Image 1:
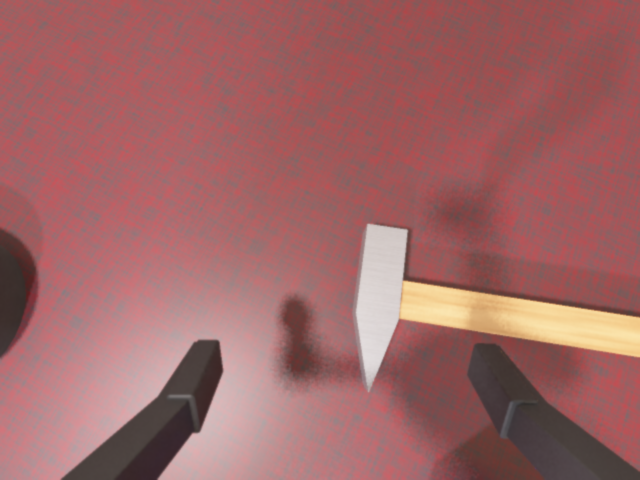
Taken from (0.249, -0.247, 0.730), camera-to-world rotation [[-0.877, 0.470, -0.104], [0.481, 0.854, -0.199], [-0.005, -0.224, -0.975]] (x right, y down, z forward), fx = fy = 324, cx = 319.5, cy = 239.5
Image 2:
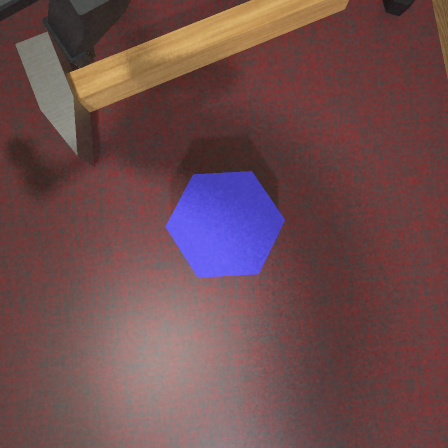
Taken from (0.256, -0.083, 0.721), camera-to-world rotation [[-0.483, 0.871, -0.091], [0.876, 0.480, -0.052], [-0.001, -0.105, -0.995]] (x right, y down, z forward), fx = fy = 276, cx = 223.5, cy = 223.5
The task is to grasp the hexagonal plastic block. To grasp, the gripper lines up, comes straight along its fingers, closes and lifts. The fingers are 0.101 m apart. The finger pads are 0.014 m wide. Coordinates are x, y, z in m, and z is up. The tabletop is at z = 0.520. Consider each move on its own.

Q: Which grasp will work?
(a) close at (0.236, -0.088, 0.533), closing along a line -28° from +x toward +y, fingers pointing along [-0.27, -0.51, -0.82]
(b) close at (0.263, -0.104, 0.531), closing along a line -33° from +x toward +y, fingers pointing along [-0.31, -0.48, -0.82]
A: (a)

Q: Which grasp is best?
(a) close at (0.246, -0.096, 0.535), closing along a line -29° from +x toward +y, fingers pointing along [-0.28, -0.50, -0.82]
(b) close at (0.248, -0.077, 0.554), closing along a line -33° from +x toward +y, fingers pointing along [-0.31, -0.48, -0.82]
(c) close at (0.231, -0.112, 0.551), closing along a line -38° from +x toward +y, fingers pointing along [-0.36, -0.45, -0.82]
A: (a)

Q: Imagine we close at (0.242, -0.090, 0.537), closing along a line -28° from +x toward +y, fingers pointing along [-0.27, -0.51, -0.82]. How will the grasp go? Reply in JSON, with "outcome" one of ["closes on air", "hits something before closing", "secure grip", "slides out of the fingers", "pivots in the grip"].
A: {"outcome": "secure grip"}

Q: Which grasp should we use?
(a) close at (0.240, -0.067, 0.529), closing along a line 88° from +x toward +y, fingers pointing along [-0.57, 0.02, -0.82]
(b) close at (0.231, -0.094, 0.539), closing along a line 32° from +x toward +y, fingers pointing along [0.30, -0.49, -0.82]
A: (b)

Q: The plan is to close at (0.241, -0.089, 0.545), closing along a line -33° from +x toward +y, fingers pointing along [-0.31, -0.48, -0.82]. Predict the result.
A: It's held firmly, and lifts cleanly.

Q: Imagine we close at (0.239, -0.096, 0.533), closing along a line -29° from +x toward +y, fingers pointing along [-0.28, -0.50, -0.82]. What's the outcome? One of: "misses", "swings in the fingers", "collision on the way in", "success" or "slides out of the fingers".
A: success
